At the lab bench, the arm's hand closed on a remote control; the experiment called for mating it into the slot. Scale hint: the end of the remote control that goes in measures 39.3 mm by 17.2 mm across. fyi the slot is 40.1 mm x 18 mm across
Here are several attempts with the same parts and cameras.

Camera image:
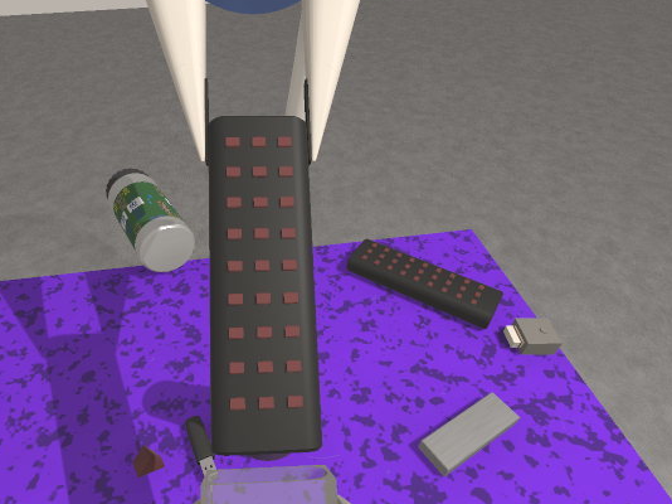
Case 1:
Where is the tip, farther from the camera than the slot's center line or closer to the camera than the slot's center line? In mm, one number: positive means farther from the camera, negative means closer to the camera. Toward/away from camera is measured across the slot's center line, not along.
0
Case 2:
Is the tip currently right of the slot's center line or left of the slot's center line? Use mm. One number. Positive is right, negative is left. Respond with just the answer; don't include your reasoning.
0
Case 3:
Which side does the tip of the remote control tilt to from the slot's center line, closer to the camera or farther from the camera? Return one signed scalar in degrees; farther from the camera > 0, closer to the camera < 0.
0
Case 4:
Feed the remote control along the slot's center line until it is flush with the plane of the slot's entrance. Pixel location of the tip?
(267, 474)
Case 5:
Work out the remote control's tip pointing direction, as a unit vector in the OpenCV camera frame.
[0.03, 0.98, -0.17]
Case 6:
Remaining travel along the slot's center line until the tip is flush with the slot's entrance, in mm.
8 mm

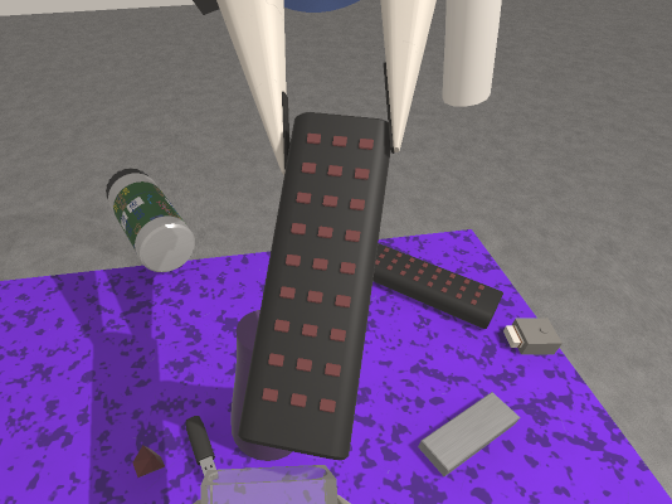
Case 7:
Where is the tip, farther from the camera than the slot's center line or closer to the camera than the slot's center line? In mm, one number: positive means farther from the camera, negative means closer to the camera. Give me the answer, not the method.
-1
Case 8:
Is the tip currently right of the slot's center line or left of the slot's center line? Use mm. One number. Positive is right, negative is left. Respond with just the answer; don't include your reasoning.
+9
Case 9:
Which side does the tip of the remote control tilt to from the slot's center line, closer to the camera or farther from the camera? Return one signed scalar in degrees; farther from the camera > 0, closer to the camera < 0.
0
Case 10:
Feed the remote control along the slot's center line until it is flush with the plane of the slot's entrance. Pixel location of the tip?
(293, 474)
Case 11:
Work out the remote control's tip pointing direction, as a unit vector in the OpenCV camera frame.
[-0.17, 0.97, -0.17]
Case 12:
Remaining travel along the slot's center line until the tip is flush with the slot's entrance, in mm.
9 mm

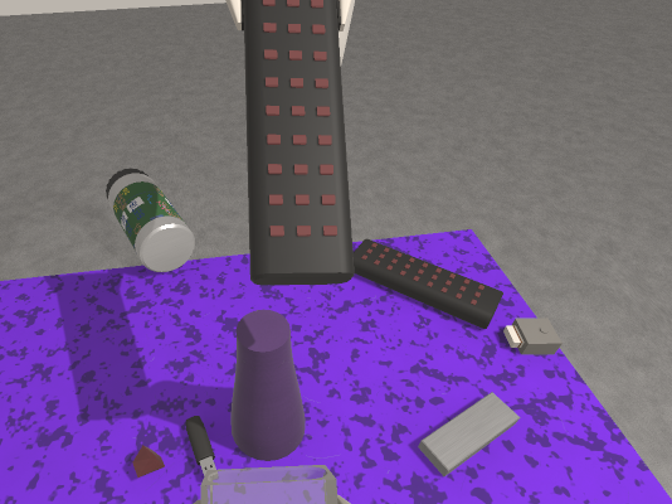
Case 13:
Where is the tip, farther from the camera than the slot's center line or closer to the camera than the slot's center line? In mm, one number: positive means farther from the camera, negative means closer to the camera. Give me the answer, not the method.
+1
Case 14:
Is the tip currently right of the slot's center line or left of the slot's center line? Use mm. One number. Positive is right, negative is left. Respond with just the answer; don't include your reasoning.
+15
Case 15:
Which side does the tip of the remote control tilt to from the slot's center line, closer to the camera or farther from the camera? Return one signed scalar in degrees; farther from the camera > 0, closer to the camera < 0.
0
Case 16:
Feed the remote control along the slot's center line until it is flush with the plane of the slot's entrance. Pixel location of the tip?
(310, 472)
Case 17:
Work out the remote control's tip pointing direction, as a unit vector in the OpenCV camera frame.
[0.03, 0.98, -0.17]
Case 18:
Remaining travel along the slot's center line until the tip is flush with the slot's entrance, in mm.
69 mm

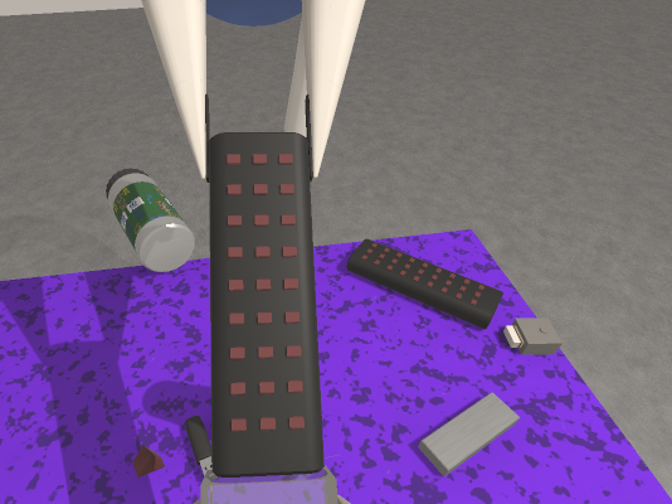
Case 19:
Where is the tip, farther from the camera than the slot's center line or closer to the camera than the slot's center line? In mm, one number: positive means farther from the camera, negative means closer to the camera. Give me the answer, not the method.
0
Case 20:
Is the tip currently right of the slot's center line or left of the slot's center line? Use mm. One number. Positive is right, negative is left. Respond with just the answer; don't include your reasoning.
0
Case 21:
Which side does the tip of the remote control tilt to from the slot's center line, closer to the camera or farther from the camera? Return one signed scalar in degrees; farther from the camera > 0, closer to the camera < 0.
0
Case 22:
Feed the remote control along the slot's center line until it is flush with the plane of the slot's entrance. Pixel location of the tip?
(268, 474)
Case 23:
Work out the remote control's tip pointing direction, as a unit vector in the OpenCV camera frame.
[0.03, 0.98, -0.17]
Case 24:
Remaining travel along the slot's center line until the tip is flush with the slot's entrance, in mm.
1 mm

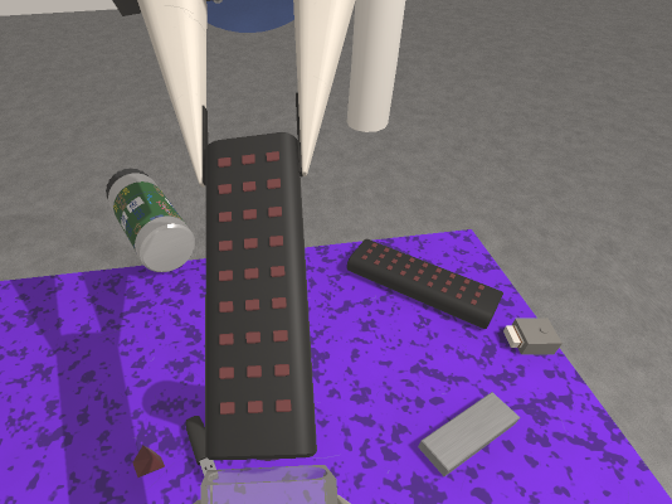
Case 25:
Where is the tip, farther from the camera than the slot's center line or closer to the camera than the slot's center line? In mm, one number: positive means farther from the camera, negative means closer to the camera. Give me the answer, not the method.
-1
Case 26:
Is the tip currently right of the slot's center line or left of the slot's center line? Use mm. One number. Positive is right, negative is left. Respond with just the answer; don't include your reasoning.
-2
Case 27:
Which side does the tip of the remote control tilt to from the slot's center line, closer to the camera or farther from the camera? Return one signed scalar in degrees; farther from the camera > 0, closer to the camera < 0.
-5
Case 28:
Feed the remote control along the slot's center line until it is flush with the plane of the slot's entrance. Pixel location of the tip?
(261, 475)
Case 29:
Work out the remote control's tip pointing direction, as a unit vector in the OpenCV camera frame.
[0.04, 0.96, -0.26]
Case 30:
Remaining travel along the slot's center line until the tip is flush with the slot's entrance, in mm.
6 mm

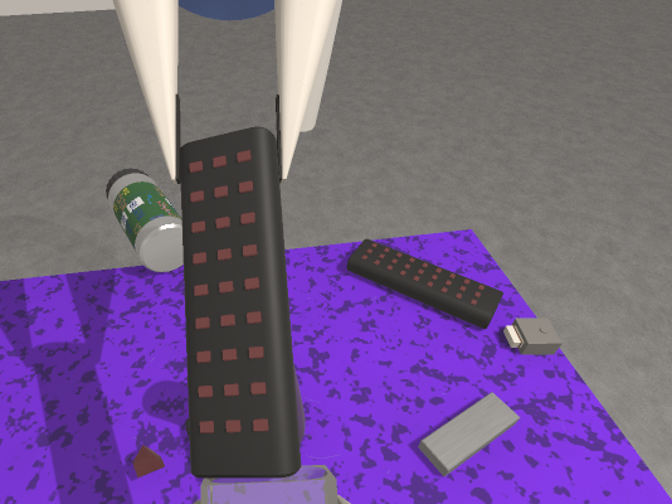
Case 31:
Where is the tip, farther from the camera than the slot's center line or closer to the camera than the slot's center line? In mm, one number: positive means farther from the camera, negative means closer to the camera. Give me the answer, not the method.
0
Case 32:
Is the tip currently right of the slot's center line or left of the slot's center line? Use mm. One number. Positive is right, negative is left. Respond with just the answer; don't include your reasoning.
-8
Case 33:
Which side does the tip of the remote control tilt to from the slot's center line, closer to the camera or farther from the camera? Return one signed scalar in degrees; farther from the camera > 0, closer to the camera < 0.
0
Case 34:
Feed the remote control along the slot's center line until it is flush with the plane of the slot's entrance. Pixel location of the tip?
(245, 475)
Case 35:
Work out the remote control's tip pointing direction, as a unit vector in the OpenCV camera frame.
[0.07, 0.98, -0.17]
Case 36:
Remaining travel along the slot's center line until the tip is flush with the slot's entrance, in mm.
1 mm
